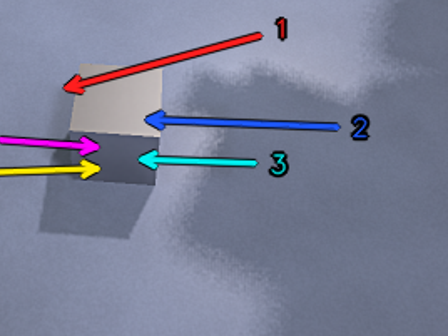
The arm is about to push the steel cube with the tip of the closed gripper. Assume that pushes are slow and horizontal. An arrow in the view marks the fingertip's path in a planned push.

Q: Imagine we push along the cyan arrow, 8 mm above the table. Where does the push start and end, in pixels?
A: From (254, 163) to (141, 159)

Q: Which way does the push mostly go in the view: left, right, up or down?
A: left

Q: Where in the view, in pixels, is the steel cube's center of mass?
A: (117, 124)

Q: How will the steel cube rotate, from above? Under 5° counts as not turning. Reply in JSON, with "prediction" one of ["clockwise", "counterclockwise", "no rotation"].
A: {"prediction": "clockwise"}
